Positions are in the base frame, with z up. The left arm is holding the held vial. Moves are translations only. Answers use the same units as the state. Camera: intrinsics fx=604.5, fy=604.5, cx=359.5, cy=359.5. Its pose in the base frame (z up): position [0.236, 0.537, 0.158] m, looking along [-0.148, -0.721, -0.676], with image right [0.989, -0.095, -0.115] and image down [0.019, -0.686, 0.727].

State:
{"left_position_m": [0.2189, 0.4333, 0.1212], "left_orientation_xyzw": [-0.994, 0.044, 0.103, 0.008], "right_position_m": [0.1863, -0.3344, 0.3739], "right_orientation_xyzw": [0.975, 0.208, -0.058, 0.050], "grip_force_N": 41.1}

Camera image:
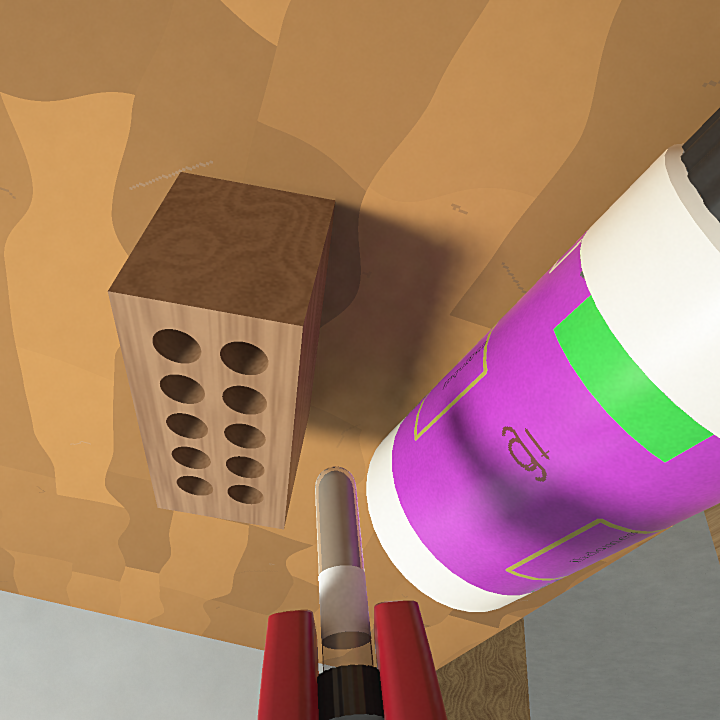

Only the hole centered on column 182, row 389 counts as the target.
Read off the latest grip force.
41.1 N

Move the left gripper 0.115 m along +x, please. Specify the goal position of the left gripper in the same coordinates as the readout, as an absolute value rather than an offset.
[0.3339, 0.4333, 0.1212]
